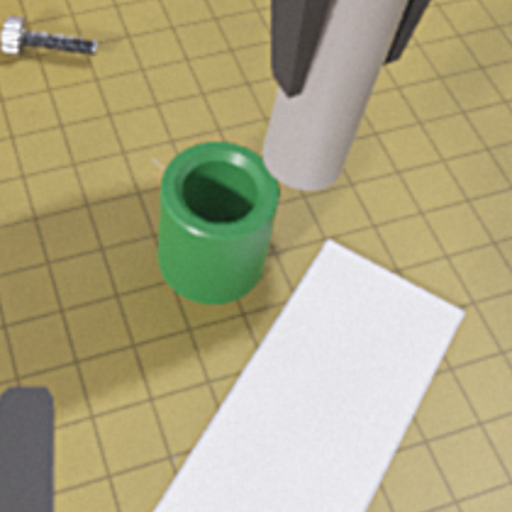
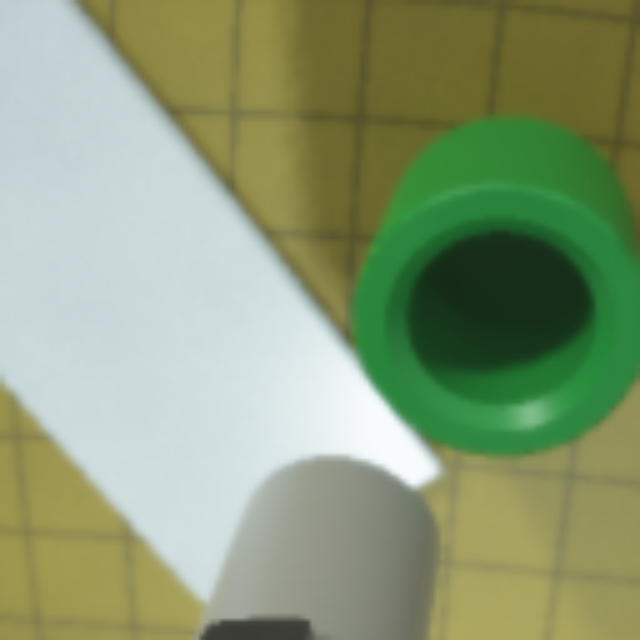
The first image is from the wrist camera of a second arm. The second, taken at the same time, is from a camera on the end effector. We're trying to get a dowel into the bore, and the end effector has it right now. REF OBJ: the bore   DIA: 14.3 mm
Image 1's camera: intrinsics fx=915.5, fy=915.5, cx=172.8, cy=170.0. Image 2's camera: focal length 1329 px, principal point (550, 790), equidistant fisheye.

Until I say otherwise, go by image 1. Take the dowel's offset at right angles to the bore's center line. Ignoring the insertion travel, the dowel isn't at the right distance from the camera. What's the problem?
It's too close to the camera.
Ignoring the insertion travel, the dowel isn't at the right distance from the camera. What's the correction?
Move it farther from the camera.
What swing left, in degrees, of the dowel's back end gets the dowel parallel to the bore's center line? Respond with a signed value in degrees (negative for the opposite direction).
2
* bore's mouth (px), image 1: (220, 186)
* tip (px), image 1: (303, 156)
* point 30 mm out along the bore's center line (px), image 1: (235, 77)
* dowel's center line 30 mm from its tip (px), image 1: (344, 25)
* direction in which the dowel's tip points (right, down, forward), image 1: [-0.08, 0.60, 0.80]
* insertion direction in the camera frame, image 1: [-0.04, 0.59, 0.81]
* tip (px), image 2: (339, 544)
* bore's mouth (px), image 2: (500, 327)
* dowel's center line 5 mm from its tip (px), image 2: (328, 586)
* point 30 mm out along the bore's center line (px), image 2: (481, 519)
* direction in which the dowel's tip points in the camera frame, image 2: [0.01, -0.68, 0.73]
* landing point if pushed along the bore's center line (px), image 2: (369, 435)
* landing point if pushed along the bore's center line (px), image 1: (289, 213)
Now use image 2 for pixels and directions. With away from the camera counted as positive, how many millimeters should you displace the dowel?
-11 mm
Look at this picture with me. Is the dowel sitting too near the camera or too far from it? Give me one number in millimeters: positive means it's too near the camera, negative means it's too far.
-11 mm
